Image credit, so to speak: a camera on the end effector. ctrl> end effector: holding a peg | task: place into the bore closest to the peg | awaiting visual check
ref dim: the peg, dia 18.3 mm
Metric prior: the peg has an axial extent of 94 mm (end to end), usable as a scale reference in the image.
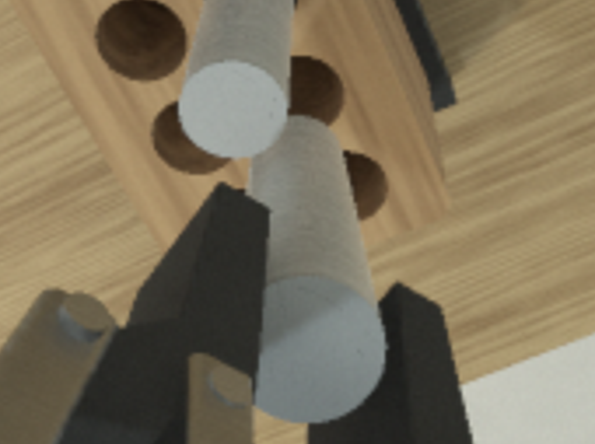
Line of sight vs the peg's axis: 13.6°

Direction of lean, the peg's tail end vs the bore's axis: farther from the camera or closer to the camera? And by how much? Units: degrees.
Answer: 16.4° closer

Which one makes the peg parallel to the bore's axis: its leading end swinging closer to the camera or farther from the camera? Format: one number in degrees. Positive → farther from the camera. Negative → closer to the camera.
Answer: -16.4
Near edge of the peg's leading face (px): [298, 115]
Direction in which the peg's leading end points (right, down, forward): [-0.02, -0.24, 0.97]
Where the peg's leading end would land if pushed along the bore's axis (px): [299, 96]
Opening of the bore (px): [300, 96]

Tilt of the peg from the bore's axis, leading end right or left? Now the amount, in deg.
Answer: 1.2° left
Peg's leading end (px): [297, 161]
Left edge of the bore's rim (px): [255, 94]
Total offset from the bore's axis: 0 mm
